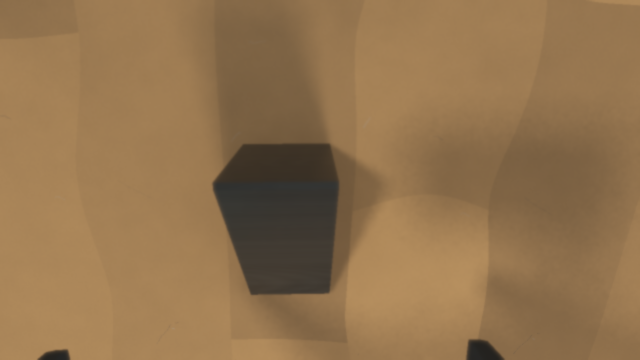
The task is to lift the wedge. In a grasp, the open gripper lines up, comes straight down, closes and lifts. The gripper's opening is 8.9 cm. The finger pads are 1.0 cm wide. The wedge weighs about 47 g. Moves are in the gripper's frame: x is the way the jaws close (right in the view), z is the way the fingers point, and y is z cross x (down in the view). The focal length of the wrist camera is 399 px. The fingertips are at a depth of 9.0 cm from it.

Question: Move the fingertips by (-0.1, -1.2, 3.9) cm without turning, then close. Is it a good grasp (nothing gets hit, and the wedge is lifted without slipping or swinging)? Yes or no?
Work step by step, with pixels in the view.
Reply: Open fingertips: (133, 238) and (421, 233)
Their height above the table: 3.1 cm
Way in: clear.
The fingers overlap it by 0.5 cm from their tips.
Width at the pads: 3.1 cm
Once gripped, the pads press on it head-on.
Weight: about 47 g
Center of mass: (285, 215), 0.1 cm horizontally from the middle of where it's gripped
The pads can hold that.
Answer: Yes

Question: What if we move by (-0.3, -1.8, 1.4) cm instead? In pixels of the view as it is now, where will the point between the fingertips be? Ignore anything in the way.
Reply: (262, 258)

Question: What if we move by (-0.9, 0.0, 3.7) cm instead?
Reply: (253, 274)

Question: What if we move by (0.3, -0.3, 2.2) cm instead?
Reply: (288, 293)
